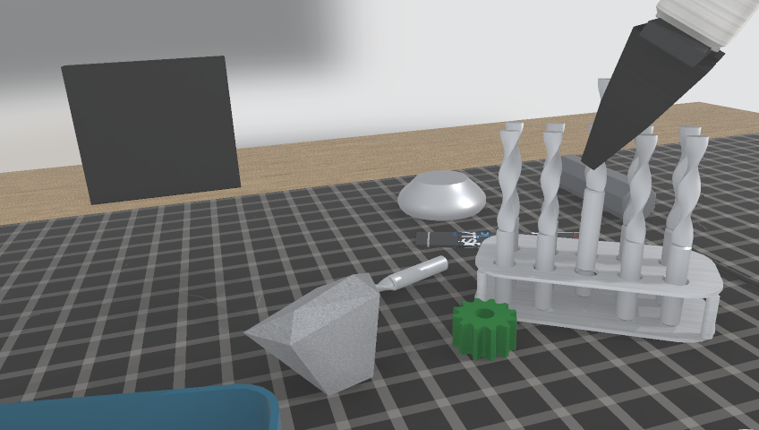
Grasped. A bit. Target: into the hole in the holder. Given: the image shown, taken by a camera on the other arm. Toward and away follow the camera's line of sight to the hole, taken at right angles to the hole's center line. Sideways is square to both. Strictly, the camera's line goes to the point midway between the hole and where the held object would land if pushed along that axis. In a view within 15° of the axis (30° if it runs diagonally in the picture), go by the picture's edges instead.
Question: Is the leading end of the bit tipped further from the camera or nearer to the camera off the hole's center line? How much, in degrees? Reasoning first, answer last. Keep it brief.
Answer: If it were straight, the bit would be seen about 65° from end-on
It's seen about 65° from end-on
Its top leans 65 - 65 = 0°
So: 0 deg
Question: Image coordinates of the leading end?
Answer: [585, 268]
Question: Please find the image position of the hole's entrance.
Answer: [586, 271]
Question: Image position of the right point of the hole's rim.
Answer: [597, 272]
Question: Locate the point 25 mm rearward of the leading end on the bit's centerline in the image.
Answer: [591, 219]
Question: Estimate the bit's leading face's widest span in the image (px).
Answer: 16
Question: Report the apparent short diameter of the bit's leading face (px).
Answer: 6
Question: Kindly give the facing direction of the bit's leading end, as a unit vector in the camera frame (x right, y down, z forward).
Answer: [0.01, 0.93, 0.36]
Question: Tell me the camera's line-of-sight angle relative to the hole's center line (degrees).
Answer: 65
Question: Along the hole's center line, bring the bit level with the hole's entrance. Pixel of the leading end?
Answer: [584, 270]
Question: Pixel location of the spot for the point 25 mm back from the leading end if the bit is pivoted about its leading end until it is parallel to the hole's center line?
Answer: [589, 219]
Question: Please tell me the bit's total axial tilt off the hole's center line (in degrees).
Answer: 2
